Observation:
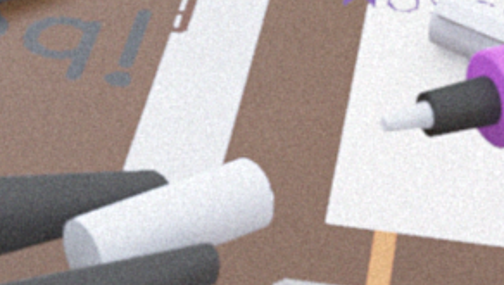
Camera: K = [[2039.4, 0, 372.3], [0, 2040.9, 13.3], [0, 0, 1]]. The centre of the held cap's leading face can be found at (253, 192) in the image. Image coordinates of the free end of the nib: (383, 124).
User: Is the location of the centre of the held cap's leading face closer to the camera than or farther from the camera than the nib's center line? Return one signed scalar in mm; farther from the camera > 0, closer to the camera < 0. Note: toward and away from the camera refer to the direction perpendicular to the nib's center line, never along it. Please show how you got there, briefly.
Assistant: Leading end at (253, 192), nib at (383, 124)
Gap along the axis ≈ 20.0 mm
Pushed straight on, it lands at (374, 163)
Its miss has a component of 18.0 px farther from the camera
Scale that way ≈ 2.94 px/mm
Offset = 18.0 / 2.94 = 6.1 mm
Final answer: 6.1
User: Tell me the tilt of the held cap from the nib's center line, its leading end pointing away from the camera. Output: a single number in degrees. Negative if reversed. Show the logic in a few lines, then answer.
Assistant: If it were straight, the held cap would be seen about 68° from end-on
It's seen about 60° from end-on
Its rear end leans 68 - 60 = 8° closer to the camera, so its leading end points farther from the camera
Final answer: 8
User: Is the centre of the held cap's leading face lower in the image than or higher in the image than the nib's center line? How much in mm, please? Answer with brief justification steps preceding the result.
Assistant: Leading end at (253, 192), nib at (383, 124)
Gap along the axis ≈ 20.0 mm
Pushed straight on, it lands at (374, 163)
Its miss has a component of 35.6 px down in the image
Scale that way ≈ 6.78 px/mm
Offset = 35.6 / 6.78 = 5.3 mm
Final answer: 5.3 mm lower
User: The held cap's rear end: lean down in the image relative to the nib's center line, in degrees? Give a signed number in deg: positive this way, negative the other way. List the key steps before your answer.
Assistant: Leading end at (253, 192)
20 mm back along its center line: (136, 235)
If it were straight, that would be at (124, 223)
The difference has a component of 14.3 px down in the image
At about 7.17 px/mm, that's 14.3 / 7.17 = 2.0 mm
Its rear end leans asin(2.0 / 20) = 6° that way, so its leading end points up in the image
Final answer: 6
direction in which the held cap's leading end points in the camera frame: [0.78, -0.25, 0.58]
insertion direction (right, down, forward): [0.88, -0.18, 0.44]
